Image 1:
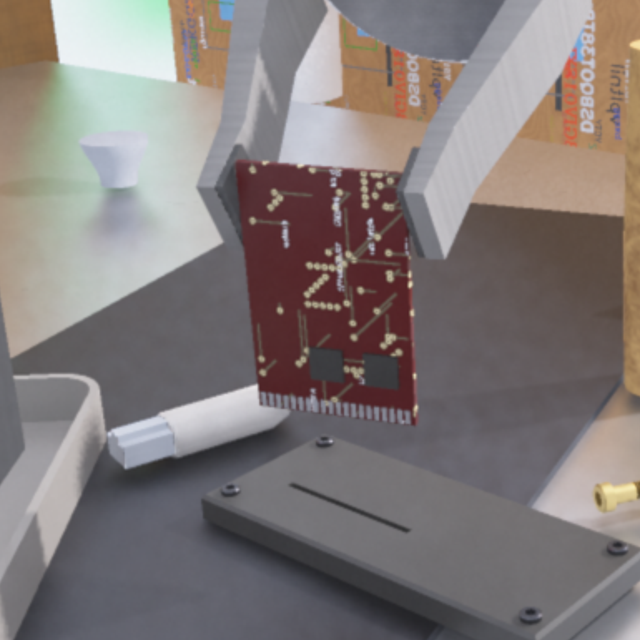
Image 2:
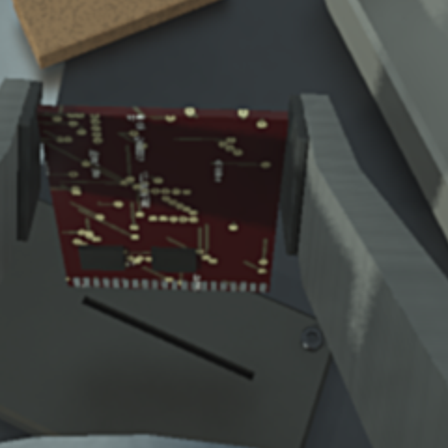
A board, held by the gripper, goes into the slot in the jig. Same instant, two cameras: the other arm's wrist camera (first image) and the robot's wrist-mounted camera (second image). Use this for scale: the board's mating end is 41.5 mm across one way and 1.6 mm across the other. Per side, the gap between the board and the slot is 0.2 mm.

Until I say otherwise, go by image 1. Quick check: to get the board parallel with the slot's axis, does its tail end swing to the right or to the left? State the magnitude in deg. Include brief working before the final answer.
Tip at (337, 414)
50 mm back along its center line: (323, 223)
If it were straight, that would be at (324, 220)
The difference has a component of 0.8 px to the left
At about 4.34 px/mm, that's 0.8 / 4.34 = 0.2 mm
Its tail end leans asin(0.2 / 50) = 0° that way
Final answer: 0°
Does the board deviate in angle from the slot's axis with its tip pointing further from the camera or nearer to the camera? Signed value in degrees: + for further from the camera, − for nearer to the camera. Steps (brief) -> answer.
If it were straight, the board would be seen about 65° from end-on
It's seen about 62° from end-on
Its tail end leans 65 - 62 = 3° nearer to the camera, so its tip points further from the camera
Final answer: 3
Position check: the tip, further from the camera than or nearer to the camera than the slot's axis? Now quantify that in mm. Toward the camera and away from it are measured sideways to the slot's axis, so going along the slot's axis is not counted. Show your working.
Image 1: tip at (337, 414), slot at (347, 506)
Image 2: tip at (168, 285), slot at (166, 336)
Let g be the gap along the axis, d the offset away from image 1's camera, and s the offset to the right in image 1
s ≈ -0.9 mm
In image 1 it looks 22.7 mm out along the axis: 0.88 g + 0.48 d = 22.7
In image 2 it looks 9.6 mm out along the axis: 0.33 g - 0.88 d - 0.34 s = 9.6
Solving: g = 26.2 mm, d = -0.7 mm
Final answer: 0.7 mm nearer
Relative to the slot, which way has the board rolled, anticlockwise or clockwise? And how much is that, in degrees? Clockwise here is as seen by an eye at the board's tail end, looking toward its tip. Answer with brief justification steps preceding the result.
Across its tip, its midline runs from (261, 404) to (416, 425)
Matched to the slot, that would run from (279, 392) to (400, 438)
So it's rolled about 21° anticlockwise
Final answer: 21° anticlockwise
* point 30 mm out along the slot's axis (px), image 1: (340, 399)
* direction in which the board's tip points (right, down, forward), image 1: [0.02, 0.91, 0.41]
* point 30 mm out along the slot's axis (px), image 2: (166, 283)
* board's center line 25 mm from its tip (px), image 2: (166, 226)
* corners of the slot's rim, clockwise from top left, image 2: (85, 295), (255, 372), (252, 381), (81, 303)
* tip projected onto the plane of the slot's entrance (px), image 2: (168, 332)
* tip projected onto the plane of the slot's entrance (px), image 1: (344, 508)
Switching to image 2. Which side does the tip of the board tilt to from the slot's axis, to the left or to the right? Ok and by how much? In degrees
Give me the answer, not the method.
1° right
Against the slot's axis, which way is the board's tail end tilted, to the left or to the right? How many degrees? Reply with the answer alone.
1° left
